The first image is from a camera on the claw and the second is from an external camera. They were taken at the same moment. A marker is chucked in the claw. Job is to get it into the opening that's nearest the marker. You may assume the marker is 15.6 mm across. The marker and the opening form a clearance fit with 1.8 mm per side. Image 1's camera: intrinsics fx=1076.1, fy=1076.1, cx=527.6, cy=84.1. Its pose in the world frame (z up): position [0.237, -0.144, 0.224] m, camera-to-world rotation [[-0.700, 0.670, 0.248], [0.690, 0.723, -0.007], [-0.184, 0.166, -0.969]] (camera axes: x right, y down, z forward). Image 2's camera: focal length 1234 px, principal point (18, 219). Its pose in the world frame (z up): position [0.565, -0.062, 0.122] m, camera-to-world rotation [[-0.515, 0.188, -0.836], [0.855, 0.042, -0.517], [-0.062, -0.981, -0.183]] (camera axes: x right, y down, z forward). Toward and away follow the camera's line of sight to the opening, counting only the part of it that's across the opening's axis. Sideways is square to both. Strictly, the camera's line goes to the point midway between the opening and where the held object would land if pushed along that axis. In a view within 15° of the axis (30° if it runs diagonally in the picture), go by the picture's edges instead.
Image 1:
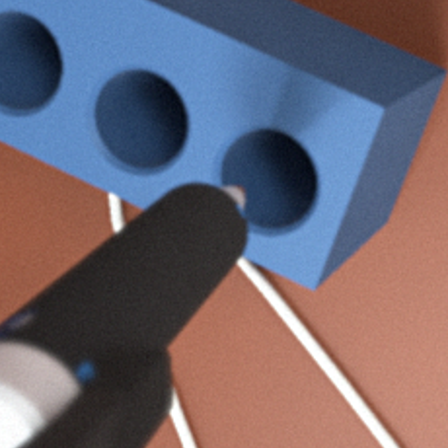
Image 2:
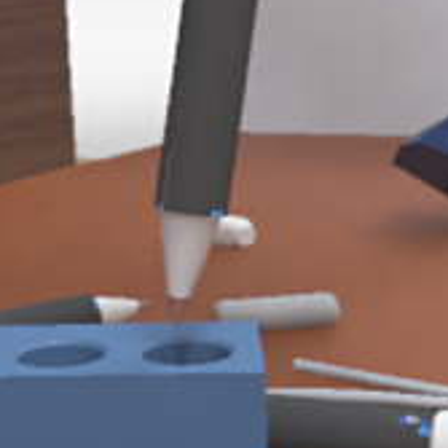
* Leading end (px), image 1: (239, 190)
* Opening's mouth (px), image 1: (266, 180)
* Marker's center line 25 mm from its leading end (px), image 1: (197, 232)
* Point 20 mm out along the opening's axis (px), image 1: (215, 211)
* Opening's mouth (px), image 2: (185, 350)
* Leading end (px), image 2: (175, 323)
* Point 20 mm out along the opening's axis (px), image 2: (182, 259)
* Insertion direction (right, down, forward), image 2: [0.06, 0.98, 0.18]
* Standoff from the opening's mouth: 6 mm
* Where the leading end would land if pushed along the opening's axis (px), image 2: (176, 352)
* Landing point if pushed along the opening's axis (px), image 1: (254, 181)
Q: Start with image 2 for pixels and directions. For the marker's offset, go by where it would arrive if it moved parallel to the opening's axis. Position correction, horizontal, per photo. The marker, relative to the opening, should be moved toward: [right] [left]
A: Right
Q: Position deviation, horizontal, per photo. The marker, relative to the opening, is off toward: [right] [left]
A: Left
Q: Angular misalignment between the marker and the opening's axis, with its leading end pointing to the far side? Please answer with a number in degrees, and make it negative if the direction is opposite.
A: -4
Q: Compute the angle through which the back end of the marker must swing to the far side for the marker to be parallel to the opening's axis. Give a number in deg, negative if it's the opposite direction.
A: -4
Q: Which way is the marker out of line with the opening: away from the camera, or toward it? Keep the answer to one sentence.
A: It is out of line toward the camera.
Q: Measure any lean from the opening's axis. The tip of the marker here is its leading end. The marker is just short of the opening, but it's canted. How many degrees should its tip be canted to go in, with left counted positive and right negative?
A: -10°
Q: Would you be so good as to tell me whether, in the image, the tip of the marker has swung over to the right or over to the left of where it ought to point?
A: It has swung 10° over to the left.
